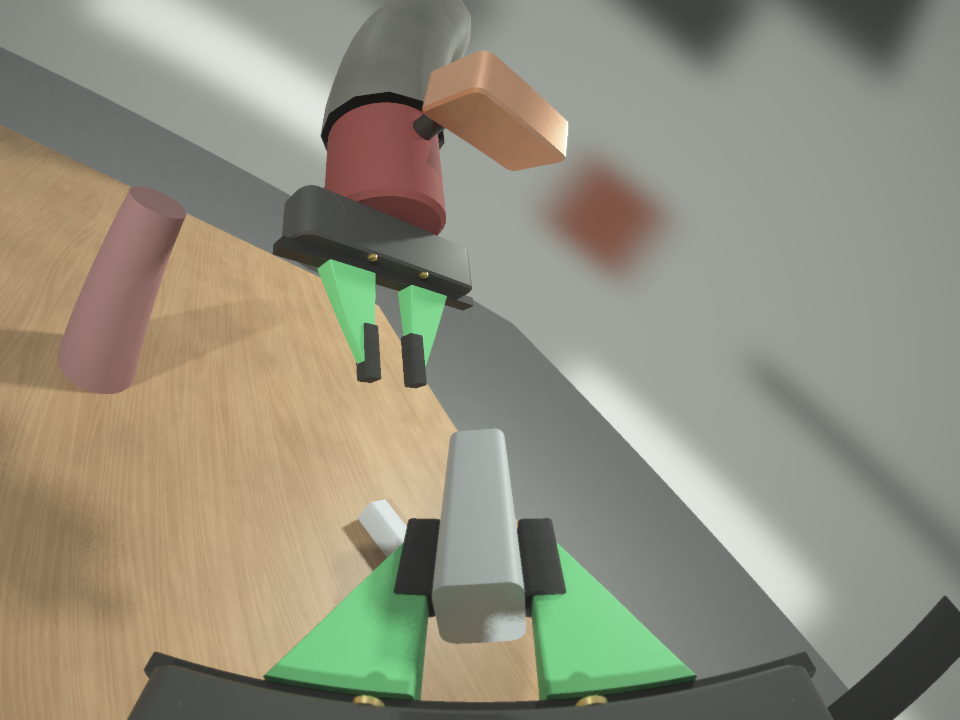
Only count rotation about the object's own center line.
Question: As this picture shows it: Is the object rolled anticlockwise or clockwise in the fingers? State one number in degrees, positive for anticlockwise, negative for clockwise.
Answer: 5
